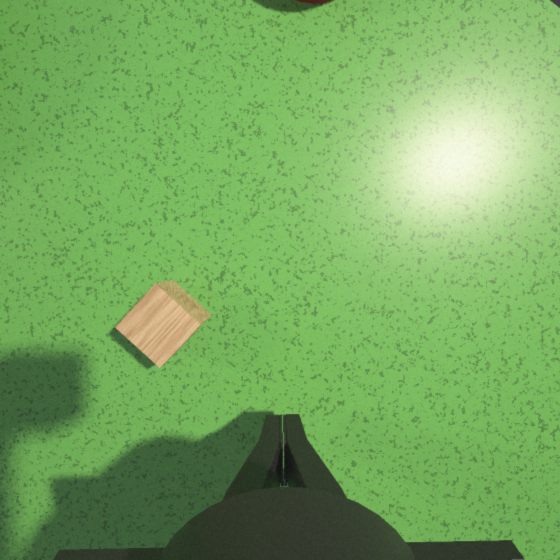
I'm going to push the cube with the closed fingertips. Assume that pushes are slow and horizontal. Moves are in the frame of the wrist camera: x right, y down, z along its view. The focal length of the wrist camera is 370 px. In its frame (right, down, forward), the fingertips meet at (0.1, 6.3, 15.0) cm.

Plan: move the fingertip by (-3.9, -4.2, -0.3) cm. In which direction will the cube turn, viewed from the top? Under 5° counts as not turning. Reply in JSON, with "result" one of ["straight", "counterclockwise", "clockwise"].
{"result": "counterclockwise"}

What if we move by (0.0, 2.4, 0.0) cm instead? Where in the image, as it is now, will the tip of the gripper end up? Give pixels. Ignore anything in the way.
(283, 493)

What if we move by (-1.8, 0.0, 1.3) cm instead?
(241, 422)

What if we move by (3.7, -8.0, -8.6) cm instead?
(503, 182)

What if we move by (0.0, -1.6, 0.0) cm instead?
(283, 394)
